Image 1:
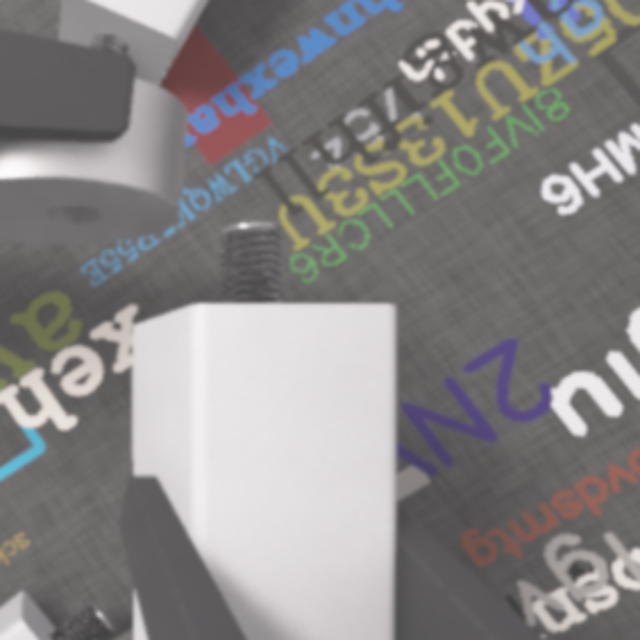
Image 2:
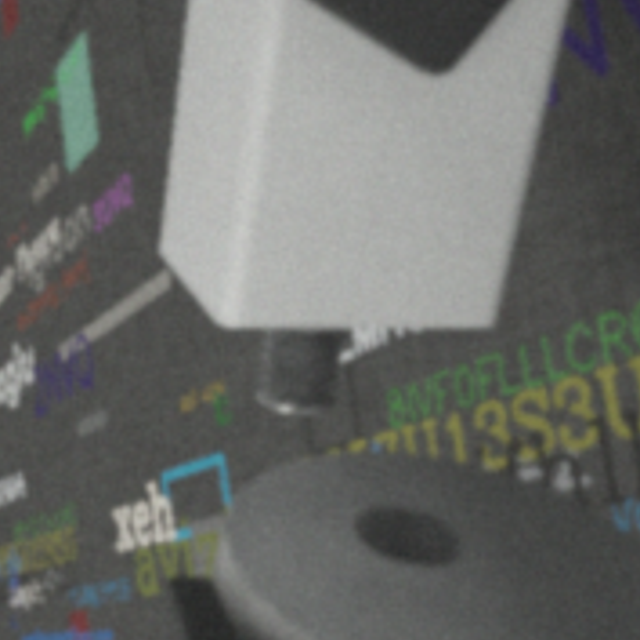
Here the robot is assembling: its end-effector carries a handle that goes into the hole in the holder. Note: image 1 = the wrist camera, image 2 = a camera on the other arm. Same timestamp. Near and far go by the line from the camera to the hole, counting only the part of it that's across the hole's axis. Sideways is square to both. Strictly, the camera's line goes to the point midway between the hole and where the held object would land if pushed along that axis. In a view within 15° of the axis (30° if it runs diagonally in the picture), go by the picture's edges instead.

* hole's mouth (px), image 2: (408, 535)
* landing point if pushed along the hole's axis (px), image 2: (293, 403)
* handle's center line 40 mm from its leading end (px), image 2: (347, 84)
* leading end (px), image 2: (294, 399)
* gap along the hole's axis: 0.6 mm
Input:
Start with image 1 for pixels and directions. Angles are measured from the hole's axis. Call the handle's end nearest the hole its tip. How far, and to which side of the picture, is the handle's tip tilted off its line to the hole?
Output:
4.9° to the left
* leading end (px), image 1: (249, 228)
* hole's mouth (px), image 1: (73, 215)
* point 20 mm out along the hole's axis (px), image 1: (63, 324)
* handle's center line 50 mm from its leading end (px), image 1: (249, 511)
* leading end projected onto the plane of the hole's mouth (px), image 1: (250, 225)
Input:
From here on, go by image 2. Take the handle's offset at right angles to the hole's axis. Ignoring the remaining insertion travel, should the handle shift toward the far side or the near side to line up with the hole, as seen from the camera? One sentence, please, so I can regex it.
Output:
It should shift toward the near side.
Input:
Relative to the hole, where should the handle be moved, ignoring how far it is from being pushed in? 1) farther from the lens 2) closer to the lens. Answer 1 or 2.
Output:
2
